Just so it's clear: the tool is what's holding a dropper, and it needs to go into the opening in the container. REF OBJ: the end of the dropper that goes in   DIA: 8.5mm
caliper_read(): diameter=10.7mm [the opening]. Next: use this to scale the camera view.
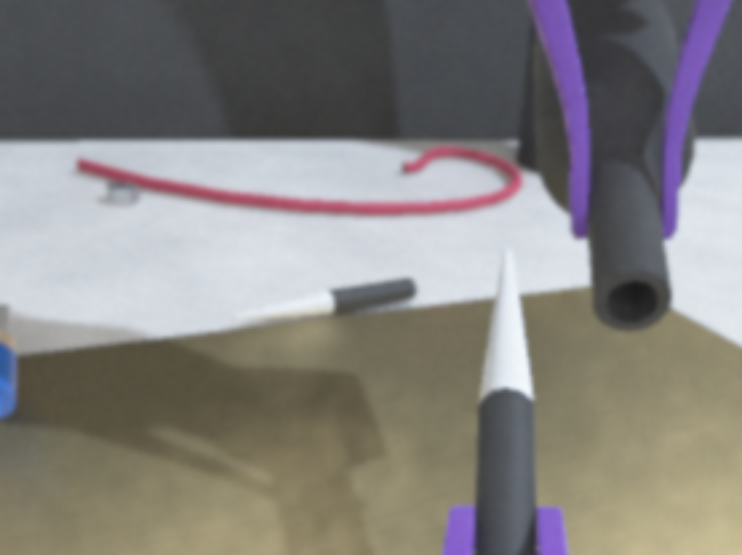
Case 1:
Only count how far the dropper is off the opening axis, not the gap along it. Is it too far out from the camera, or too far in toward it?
Too far in toward the camera, 18 mm.
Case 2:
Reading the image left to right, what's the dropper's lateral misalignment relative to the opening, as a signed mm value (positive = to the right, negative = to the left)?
-23 mm
